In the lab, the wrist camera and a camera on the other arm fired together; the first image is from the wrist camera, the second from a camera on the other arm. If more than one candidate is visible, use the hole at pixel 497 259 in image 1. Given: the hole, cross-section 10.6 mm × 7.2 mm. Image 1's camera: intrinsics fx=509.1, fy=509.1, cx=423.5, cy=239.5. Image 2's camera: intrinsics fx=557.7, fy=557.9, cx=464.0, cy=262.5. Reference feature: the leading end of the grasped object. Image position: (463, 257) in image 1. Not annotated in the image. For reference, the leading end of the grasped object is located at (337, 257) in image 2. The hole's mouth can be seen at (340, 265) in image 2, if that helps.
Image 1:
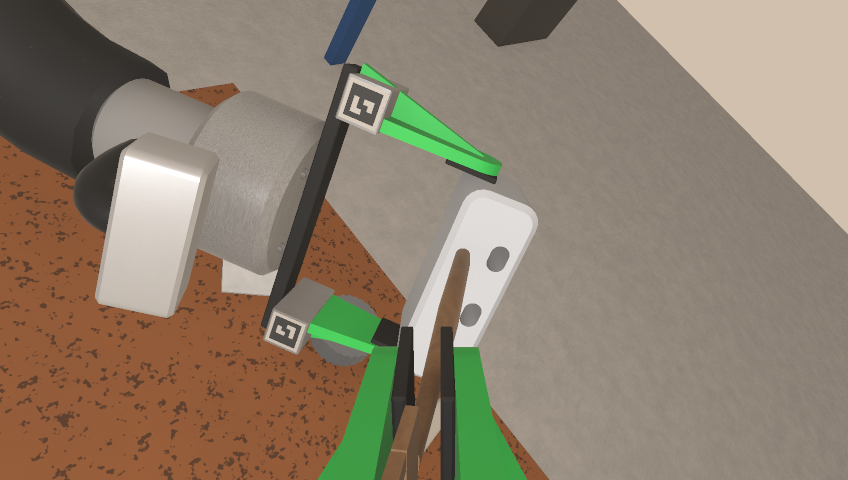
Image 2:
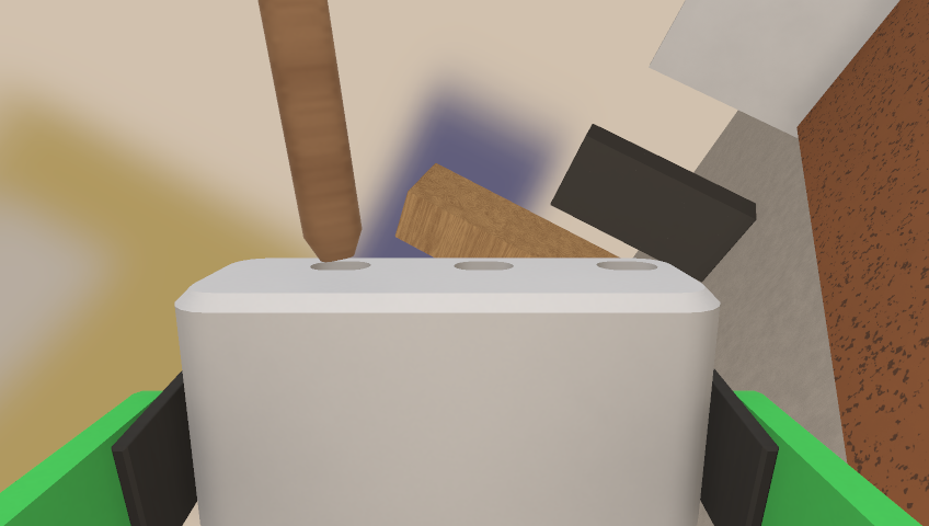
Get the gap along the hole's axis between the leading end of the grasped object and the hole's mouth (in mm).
4.3

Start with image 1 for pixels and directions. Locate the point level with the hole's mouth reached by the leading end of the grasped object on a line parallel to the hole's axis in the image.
(462, 252)

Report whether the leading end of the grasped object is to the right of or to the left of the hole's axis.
Left

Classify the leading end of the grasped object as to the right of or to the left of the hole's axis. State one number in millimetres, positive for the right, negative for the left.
-12.3

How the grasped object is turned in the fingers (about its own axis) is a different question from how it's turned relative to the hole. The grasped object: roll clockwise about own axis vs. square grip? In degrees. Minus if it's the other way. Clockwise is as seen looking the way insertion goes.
2

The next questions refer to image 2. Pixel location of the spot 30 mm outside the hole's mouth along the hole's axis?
(332, 90)

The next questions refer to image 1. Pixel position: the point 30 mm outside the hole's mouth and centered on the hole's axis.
(507, 295)

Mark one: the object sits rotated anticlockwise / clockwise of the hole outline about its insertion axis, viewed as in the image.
anticlockwise

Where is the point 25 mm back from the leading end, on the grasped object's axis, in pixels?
(458, 277)

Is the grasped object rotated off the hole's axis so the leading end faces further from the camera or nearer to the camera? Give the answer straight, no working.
Further

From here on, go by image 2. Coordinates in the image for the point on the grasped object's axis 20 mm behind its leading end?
(314, 124)

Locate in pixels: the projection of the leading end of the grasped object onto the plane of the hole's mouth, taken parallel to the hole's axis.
(338, 284)

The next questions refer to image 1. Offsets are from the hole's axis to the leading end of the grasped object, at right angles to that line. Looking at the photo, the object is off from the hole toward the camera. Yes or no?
Yes

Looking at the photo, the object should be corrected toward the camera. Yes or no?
No

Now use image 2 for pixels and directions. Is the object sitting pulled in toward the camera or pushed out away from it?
Pulled in toward the camera, 13.4 mm.

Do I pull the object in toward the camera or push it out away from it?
Push it out away from the camera, 13.4 mm.
